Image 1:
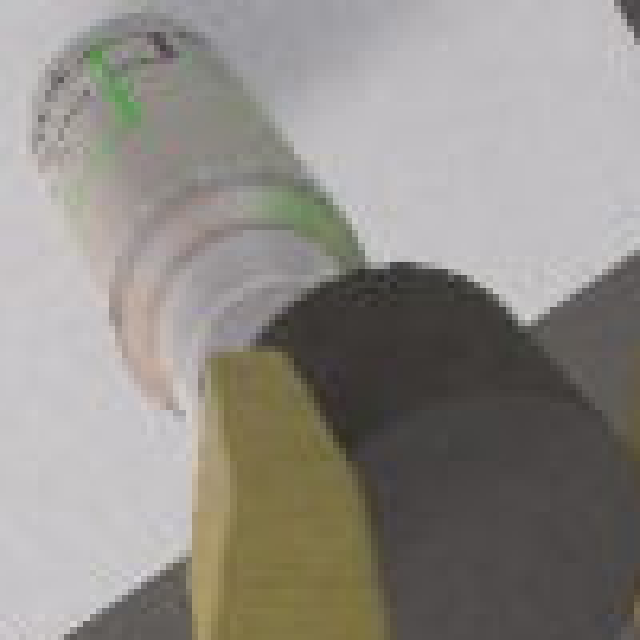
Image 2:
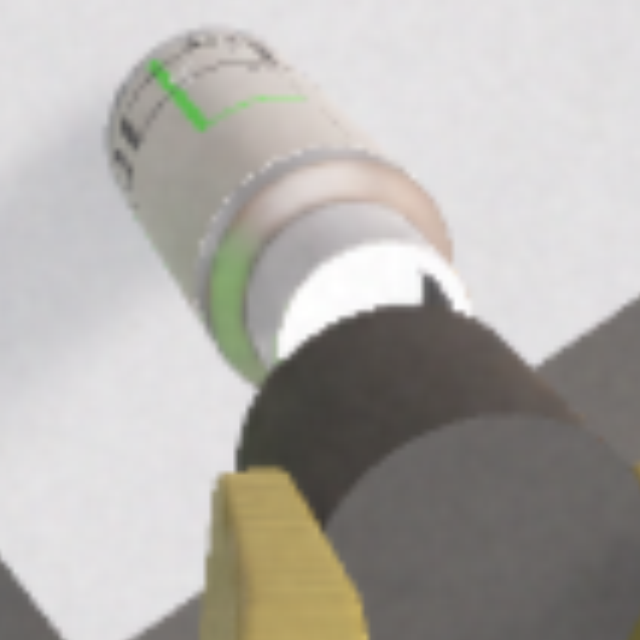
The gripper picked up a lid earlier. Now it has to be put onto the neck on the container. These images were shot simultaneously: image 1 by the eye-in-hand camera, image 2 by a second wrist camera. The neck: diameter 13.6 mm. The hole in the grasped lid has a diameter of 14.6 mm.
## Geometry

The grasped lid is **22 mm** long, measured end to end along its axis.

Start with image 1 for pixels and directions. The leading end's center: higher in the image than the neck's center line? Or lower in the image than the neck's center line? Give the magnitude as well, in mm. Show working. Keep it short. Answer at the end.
Leading end at (378, 415), neck at (283, 374)
Gap along the axis ≈ 15.2 mm
Pushed straight on, it lands at (325, 335)
Its miss has a component of 39.3 px up in the image
Scale that way ≈ 14.58 px/mm
Offset = 39.3 / 14.58 = 2.7 mm
Answer: higher, 2.7 mm
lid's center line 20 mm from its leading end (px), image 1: (464, 545)
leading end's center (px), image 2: (385, 450)
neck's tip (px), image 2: (375, 340)
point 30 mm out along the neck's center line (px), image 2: (495, 489)
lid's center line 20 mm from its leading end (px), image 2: (469, 565)
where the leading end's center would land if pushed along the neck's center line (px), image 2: (333, 378)
